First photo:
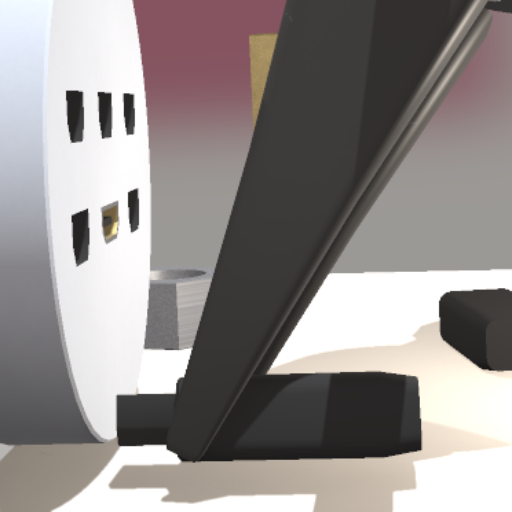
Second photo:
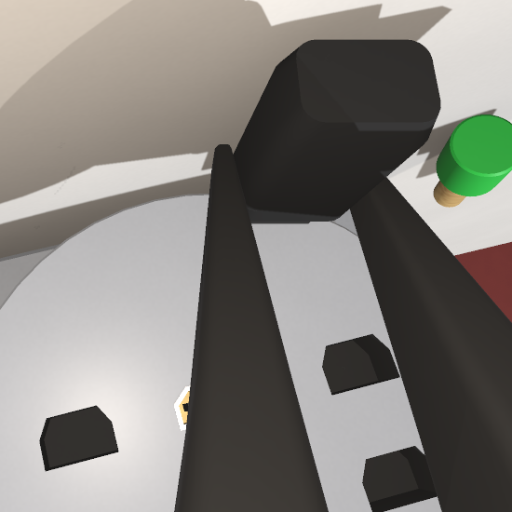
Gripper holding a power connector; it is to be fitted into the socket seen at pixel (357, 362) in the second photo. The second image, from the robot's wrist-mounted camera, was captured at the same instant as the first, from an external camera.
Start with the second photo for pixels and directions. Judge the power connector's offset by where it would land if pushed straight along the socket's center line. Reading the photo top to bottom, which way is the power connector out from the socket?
Toward the top
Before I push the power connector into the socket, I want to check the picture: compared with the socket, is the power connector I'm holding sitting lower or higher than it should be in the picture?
higher
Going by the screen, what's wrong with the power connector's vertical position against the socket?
It's high
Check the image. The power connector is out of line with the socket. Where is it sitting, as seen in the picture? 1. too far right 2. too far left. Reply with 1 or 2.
2
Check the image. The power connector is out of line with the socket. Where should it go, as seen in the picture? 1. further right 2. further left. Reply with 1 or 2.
1
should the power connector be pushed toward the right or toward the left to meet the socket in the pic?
toward the right
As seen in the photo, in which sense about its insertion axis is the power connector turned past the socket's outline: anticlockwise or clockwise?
clockwise
